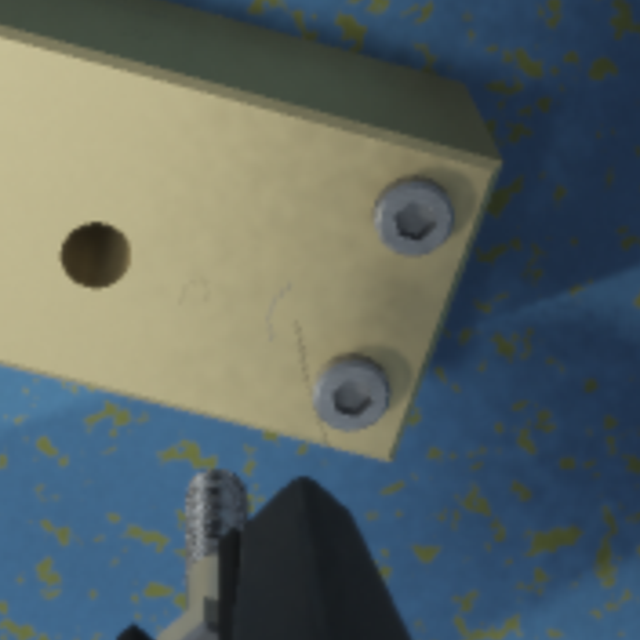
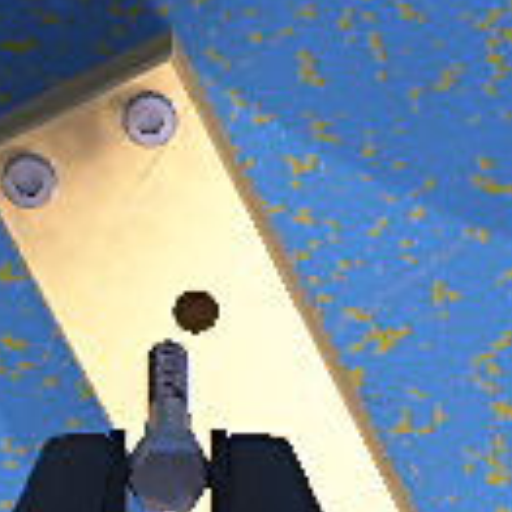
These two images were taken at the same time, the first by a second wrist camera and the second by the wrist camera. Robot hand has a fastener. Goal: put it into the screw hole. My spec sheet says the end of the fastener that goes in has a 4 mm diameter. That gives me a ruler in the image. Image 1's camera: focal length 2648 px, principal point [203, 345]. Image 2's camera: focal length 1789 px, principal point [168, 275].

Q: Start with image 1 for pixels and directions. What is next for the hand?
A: Tilt the fastener's rear end 3 degrees right and 4 degrees away from the camera, pivoting on its tip. Move the fastener 6.4 mm left and 2.7 mm towards the camera. Then push it straight in.
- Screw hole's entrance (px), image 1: [96, 255]
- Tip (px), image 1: [216, 495]
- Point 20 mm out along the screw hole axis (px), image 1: [103, 364]
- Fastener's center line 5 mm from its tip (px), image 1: [217, 528]
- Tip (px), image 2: [168, 358]
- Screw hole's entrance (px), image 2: [196, 311]
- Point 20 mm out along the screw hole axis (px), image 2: [198, 367]
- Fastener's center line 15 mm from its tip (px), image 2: [168, 427]
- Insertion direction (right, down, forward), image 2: [0.00, -0.27, 0.96]
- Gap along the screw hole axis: 36.0 mm
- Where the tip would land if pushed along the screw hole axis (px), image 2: [168, 257]
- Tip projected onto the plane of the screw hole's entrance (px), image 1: [184, 278]
